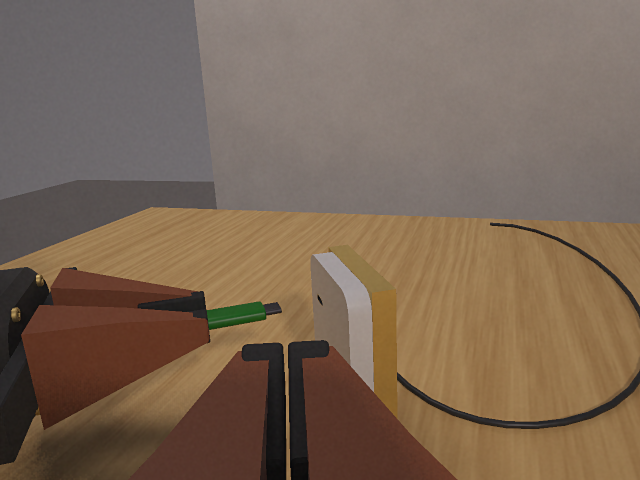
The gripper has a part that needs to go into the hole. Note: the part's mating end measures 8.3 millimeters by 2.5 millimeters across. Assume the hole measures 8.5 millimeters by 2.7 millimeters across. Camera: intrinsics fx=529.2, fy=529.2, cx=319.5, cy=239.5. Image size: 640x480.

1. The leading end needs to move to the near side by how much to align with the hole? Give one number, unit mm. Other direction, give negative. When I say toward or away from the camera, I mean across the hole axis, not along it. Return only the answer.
0.6
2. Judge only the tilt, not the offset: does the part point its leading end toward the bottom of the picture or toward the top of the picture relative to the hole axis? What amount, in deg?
Up, 1°
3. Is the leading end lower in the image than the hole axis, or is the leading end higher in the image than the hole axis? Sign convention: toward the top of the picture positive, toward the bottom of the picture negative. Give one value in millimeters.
-0.6
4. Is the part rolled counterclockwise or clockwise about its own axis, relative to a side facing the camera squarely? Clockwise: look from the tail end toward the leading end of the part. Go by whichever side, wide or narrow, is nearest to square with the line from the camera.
Clockwise
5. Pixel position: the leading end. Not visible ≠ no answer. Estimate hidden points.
(279, 307)
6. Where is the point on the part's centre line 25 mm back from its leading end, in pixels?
(220, 317)
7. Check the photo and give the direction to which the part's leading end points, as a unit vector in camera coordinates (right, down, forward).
[0.95, -0.14, 0.28]
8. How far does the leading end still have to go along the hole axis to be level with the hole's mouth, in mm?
17.7 mm
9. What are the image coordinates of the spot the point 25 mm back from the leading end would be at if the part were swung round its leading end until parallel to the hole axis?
(220, 316)
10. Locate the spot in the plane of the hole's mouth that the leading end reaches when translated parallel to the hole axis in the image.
(319, 301)
